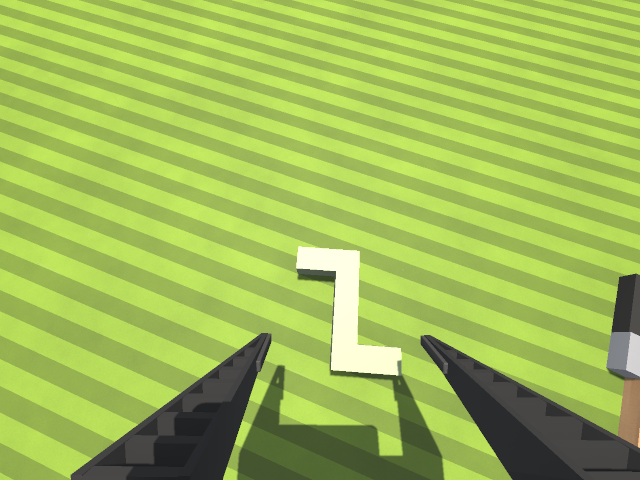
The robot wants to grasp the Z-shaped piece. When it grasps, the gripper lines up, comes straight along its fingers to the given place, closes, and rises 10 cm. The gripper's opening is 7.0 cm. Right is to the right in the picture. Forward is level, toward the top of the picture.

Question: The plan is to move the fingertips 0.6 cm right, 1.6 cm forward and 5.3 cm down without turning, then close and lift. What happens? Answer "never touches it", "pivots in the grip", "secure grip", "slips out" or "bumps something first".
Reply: secure grip
